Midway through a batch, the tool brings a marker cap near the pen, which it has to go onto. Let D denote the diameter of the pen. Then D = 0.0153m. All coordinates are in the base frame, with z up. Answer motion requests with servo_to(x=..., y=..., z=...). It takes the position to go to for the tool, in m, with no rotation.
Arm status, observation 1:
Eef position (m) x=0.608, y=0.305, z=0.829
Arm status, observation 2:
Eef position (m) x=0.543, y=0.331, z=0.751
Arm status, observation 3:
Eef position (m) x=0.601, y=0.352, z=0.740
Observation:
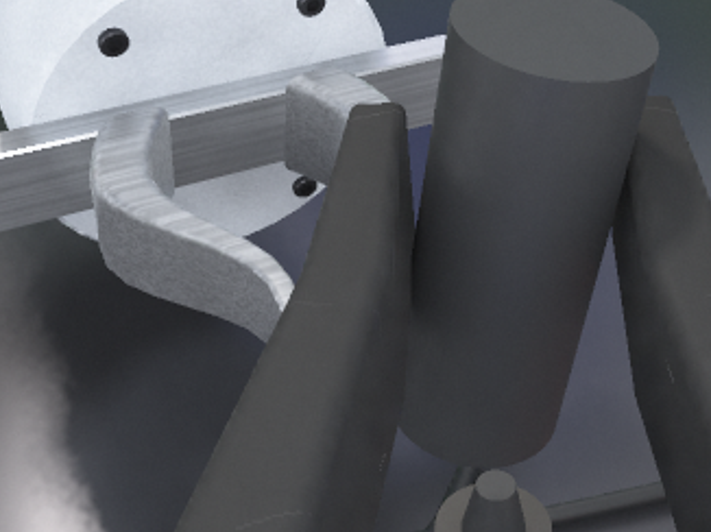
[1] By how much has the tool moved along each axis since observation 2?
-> x=0.058, y=0.021, z=-0.011
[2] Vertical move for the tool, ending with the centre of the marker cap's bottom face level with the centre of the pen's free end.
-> servo_to(x=0.601, y=0.352, z=0.727)
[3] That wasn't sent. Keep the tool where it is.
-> servo_to(x=0.601, y=0.352, z=0.740)
